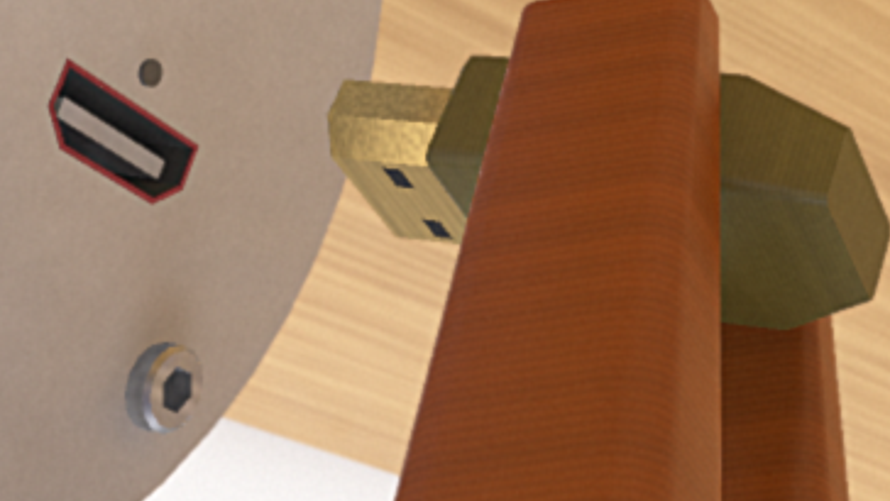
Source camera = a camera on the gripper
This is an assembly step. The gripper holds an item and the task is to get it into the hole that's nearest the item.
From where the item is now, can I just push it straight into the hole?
No. Twist the item 11° counterclockwise, as seen from its tail end. Then guide it straight in.

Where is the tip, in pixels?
[374, 168]

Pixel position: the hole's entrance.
[121, 140]

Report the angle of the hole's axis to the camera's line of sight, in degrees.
49

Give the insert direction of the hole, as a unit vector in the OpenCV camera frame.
[-0.93, -0.07, 0.36]

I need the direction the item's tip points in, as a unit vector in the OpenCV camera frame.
[-0.94, -0.06, 0.33]

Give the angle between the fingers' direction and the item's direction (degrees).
74

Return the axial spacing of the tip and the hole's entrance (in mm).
20.6

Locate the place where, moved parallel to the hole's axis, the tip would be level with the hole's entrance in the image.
[122, 141]

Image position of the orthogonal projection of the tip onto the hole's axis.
[373, 168]
